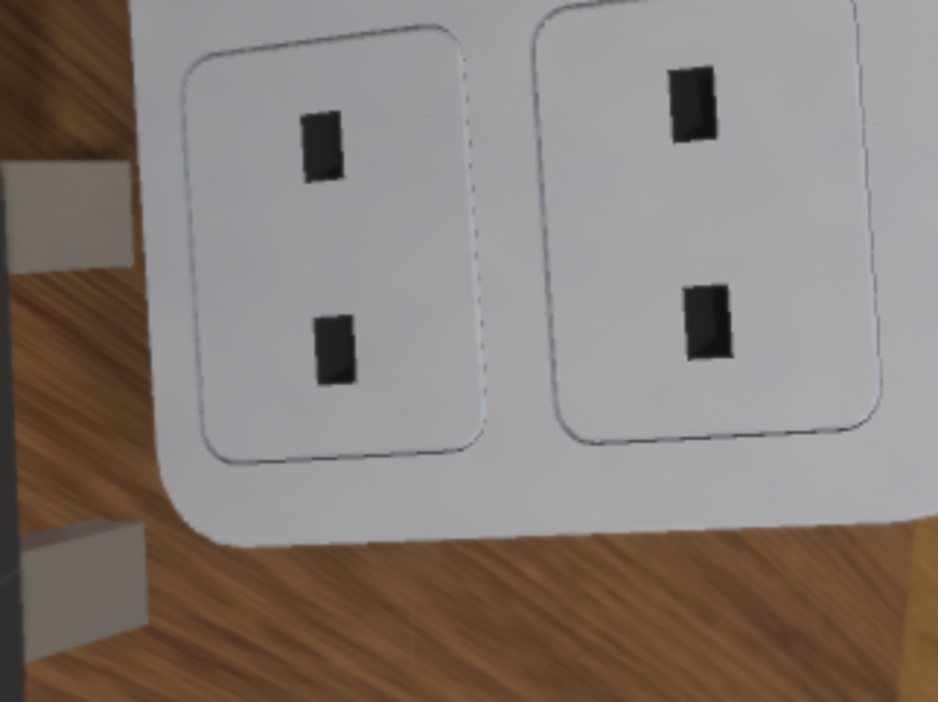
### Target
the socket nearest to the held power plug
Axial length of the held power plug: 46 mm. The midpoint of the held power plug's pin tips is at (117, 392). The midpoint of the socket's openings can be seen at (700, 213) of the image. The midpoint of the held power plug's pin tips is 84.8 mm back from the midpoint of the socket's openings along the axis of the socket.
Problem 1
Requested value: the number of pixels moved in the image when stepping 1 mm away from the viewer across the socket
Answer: 9.0
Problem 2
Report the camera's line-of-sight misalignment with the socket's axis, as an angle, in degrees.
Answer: 25.7°
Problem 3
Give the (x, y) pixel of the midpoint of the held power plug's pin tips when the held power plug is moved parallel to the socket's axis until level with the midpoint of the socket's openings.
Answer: (712, 351)
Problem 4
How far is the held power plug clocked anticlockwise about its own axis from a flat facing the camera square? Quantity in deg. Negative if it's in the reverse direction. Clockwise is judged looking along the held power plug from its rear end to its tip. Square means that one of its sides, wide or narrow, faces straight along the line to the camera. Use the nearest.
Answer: -8.1
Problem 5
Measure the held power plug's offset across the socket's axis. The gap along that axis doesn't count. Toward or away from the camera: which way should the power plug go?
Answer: Away from the camera
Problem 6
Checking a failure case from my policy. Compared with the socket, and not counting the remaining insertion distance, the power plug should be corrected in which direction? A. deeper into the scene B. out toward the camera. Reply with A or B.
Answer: A
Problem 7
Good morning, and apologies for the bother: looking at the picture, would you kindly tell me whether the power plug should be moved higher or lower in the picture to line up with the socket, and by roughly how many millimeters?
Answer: Higher, by 13.9 mm
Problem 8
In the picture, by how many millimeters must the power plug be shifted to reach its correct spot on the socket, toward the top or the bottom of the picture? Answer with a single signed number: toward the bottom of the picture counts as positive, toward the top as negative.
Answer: -13.9 mm
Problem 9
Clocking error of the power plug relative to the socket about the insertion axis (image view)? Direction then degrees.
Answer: CW 4.3 deg
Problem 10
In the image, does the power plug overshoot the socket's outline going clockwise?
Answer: Yes.
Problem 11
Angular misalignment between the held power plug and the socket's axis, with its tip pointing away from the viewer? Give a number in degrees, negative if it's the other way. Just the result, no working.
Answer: 0.5
